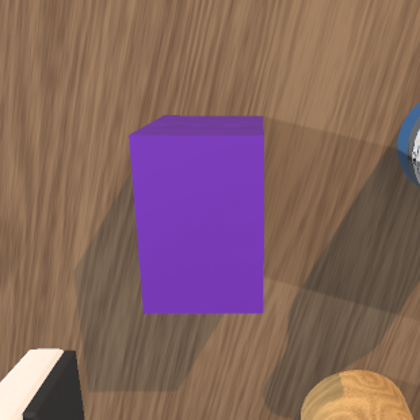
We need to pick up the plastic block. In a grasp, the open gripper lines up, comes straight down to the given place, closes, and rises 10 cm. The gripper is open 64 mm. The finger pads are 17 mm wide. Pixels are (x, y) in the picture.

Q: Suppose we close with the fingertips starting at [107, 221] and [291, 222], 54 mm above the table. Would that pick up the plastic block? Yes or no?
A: Yes
